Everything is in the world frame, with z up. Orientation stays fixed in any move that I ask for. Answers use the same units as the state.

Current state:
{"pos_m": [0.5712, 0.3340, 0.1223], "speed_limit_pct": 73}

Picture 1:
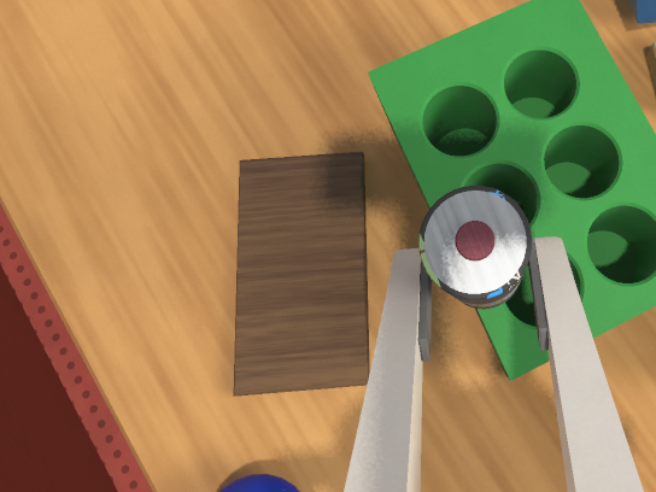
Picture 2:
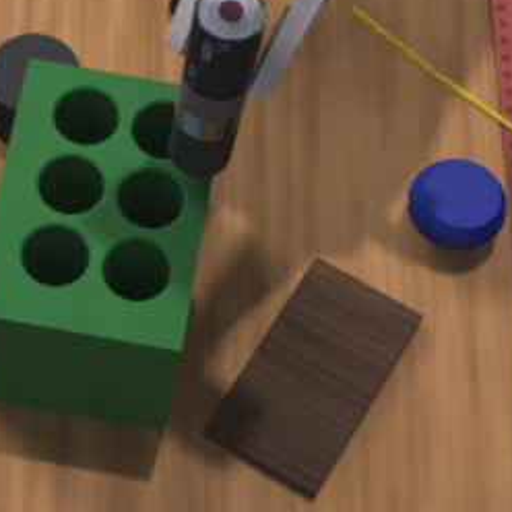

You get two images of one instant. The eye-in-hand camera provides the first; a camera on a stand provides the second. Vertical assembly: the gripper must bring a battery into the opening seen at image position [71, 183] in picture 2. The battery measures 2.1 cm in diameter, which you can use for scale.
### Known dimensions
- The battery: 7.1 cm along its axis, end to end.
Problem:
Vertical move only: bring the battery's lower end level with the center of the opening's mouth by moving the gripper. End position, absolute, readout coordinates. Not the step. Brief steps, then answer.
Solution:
Now at [0.5712, 0.3340, 0.1223]
Move by [0.0000, 0.0000, -0.0071]
x: 0.5712 + 0.0000 = 0.5712
y: 0.3340 + 0.0000 = 0.3340
z: 0.1223 - 0.0071 = 0.1152
Answer: [0.5712, 0.3340, 0.1152]

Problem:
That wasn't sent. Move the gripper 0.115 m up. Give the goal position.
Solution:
[0.5712, 0.3340, 0.2373]
